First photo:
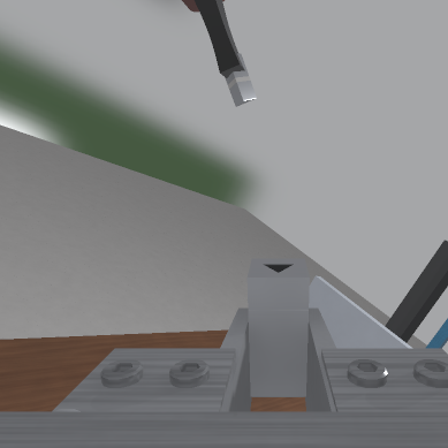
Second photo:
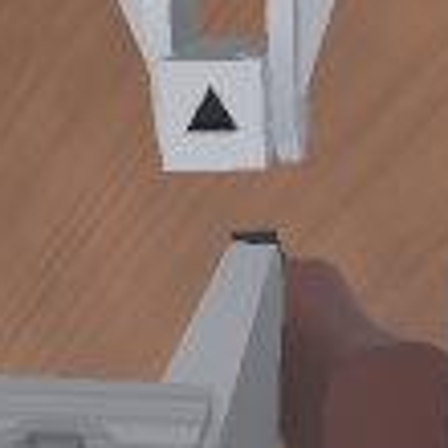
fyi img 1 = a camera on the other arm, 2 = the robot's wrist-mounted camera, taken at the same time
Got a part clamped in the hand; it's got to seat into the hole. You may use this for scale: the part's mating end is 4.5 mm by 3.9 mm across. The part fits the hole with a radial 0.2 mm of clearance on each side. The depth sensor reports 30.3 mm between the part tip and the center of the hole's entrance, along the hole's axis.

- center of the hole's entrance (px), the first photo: [278, 267]
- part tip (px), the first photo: [245, 102]
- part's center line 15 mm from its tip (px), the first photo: [214, 16]
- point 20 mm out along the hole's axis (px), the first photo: [278, 158]
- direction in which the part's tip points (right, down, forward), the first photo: [0.35, 0.88, 0.32]
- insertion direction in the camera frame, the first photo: [0.00, 0.95, 0.32]
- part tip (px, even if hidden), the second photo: [238, 286]
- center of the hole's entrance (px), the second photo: [211, 116]
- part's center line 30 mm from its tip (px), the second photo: [342, 399]
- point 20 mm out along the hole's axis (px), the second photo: [179, 149]
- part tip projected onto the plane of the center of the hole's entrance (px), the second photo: [274, 206]
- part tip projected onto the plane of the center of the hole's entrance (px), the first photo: [249, 253]
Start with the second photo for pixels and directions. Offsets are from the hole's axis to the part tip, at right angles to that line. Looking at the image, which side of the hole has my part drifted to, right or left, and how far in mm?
Right, 6.7 mm
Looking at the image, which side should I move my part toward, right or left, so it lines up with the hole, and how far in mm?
Left, 6.7 mm
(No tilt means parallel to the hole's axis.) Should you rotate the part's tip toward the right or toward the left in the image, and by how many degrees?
Toward the right, 20°
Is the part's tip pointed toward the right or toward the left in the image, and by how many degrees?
Toward the left, 20°
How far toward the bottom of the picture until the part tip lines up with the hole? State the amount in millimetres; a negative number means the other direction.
-10.0
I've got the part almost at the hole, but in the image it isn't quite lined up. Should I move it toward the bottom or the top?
top
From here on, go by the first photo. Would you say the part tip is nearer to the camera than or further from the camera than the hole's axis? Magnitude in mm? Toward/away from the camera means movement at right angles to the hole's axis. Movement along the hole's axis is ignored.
further, 10.5 mm
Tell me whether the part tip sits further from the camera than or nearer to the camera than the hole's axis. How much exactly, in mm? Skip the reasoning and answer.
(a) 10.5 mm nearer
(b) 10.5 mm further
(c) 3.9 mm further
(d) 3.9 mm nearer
b
